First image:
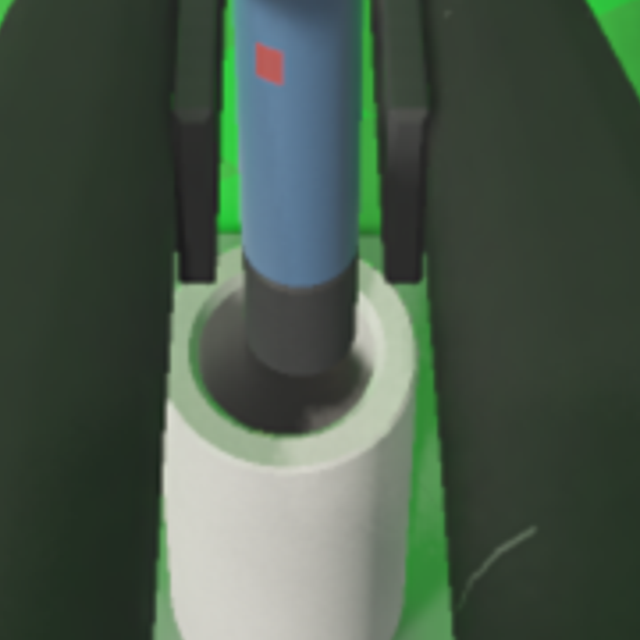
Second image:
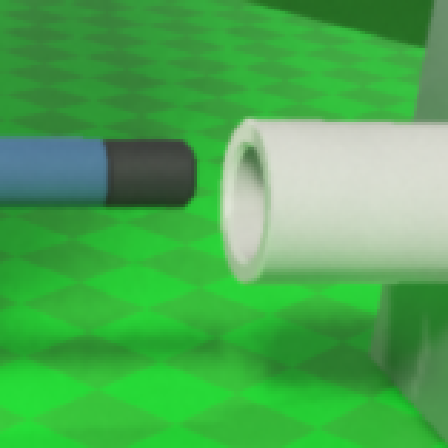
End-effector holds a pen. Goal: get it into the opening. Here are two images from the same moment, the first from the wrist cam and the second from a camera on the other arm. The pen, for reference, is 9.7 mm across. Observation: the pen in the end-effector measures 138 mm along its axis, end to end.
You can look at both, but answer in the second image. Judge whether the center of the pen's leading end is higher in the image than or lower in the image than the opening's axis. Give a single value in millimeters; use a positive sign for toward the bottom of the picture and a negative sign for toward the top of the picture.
-4.1
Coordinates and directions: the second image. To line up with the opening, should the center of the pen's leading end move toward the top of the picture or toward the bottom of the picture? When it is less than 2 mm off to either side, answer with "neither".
down
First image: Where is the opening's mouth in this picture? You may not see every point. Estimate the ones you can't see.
[286, 347]
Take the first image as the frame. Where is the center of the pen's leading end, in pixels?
[301, 331]
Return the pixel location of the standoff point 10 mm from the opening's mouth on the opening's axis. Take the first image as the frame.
[286, 282]
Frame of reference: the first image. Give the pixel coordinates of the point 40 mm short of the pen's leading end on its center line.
[298, 25]
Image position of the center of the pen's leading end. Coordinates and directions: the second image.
[189, 174]
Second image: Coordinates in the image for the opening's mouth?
[244, 203]
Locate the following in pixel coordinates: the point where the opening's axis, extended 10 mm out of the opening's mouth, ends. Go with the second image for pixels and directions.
[181, 203]
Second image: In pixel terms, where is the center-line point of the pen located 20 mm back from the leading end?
[57, 173]
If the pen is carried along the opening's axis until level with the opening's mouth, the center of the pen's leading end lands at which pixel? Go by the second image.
[244, 175]
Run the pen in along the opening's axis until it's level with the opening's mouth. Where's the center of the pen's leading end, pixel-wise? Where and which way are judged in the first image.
[301, 387]
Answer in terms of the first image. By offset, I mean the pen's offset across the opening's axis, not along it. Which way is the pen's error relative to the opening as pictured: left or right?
Right
